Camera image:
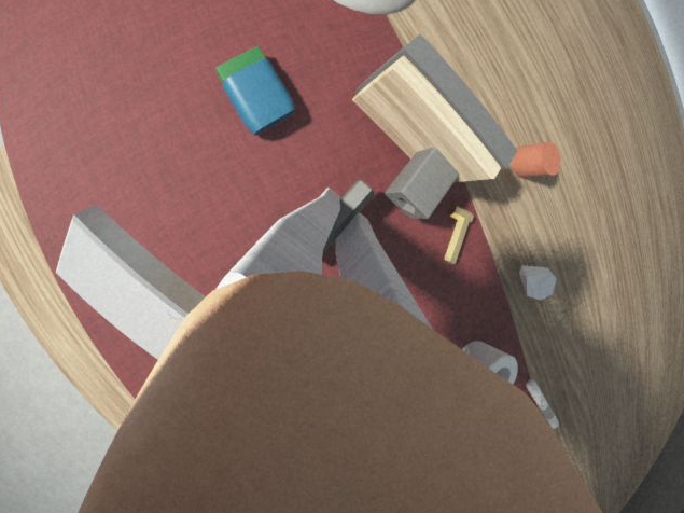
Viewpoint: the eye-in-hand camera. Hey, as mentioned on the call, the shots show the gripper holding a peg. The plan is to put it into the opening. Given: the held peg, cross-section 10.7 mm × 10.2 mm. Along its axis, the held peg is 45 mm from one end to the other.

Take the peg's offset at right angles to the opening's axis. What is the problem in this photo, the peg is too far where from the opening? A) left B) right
A

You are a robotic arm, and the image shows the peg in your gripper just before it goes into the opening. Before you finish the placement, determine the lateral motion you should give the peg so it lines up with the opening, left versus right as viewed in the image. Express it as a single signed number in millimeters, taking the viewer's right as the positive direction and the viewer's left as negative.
+19.9 mm

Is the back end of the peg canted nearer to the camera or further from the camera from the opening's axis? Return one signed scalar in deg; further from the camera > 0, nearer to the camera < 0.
+10

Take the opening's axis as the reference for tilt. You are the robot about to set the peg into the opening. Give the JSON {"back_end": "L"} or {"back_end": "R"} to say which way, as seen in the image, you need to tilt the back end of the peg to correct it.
{"back_end": "R"}

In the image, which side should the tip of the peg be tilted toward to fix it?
Left
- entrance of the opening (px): [405, 205]
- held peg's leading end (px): [367, 185]
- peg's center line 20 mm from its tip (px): [338, 218]
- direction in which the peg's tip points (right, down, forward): [0.66, -0.75, 0.04]
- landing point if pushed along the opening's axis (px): [372, 178]
